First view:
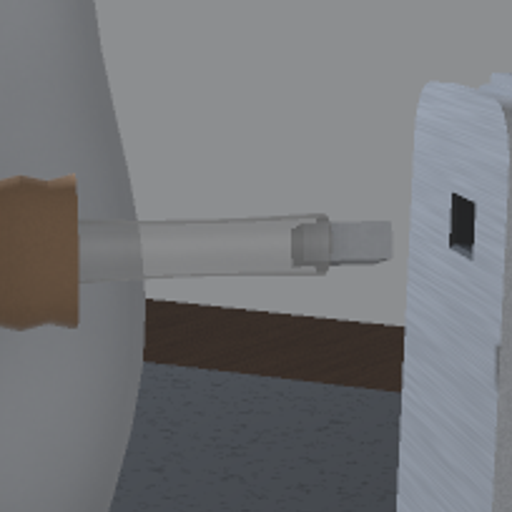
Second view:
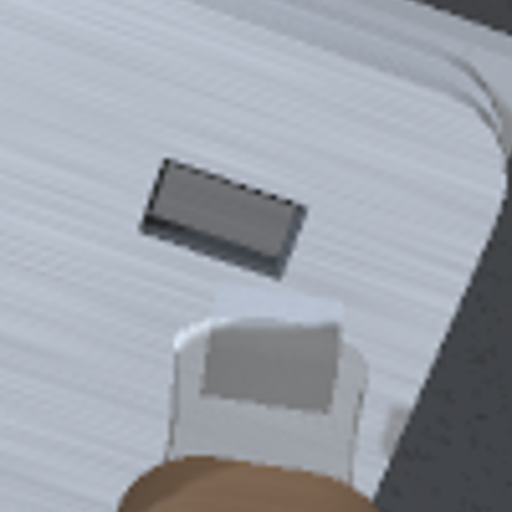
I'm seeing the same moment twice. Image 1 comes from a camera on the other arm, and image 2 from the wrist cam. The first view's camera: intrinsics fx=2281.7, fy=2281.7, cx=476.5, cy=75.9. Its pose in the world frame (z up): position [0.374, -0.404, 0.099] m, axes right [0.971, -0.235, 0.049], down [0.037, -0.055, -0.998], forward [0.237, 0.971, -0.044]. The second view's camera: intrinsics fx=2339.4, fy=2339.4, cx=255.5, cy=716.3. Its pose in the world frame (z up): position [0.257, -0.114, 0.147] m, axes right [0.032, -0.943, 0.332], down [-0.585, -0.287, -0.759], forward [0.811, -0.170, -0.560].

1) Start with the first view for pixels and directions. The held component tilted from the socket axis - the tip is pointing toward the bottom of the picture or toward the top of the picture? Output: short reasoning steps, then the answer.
Tip at (385, 242)
30 mm back along its center line: (132, 250)
If it were straight, that would be at (132, 237)
The difference has a component of 12.6 px toward the bottom of the picture
At about 8.61 px/mm, that's 12.6 / 8.61 = 1.5 mm
Its tail end leans asin(1.5 / 30) = 3° that way, so its tip points toward the top of the picture
=> up
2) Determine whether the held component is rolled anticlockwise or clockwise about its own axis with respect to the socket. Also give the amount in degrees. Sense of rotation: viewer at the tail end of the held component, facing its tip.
anticlockwise, 11°
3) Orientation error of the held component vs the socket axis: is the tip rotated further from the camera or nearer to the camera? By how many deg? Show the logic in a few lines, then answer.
If it were straight, the held component would be seen about 78° from end-on
It's seen about 80° from end-on
Its tail end leans 80 - 78 = 2° further from the camera, so its tip points nearer to the camera
=> nearer, 2°
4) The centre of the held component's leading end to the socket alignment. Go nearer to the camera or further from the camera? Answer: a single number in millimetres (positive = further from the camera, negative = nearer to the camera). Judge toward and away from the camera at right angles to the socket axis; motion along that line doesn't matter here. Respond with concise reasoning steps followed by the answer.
The first view: tip at (385, 242), socket at (462, 226)
The second view: tip at (276, 314), socket at (223, 220)
Let g be the gap along the axis, d the offset away from the first view's camera, and s the offset downward in the first view
s ≈ 2.2 mm
In the first view it looks 9.2 mm out along the axis: 0.97 g + 0.23 d = 9.2
In the second view it looks 5.1 mm across the axis (right is positive): -0.99 d - 0.11 s = 5.1
Solving: g = 10.8 mm, d = -5.4 mm
=> +5.4
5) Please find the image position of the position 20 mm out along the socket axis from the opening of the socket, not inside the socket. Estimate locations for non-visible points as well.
(301, 222)
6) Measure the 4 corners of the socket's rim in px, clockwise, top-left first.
(452, 197), (474, 207), (472, 256), (450, 243)
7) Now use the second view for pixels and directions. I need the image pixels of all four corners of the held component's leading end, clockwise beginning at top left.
(220, 281), (339, 300), (331, 346), (214, 328)
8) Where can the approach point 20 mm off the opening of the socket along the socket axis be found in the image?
(212, 327)
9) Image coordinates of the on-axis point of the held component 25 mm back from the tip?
(257, 481)
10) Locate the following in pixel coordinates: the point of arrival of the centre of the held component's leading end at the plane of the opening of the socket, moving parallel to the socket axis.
(279, 257)
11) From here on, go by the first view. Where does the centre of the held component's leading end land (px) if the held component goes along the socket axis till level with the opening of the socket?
(472, 244)
